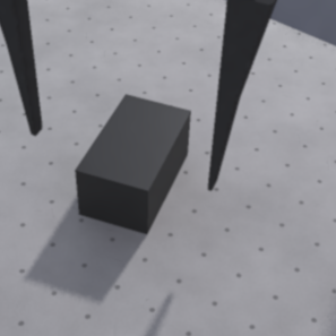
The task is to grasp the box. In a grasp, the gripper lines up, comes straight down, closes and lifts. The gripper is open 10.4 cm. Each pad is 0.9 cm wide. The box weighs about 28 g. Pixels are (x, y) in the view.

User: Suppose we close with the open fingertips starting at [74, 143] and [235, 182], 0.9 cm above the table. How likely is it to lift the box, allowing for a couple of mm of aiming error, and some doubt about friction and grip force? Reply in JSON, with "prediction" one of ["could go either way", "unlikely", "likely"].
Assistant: {"prediction": "likely"}
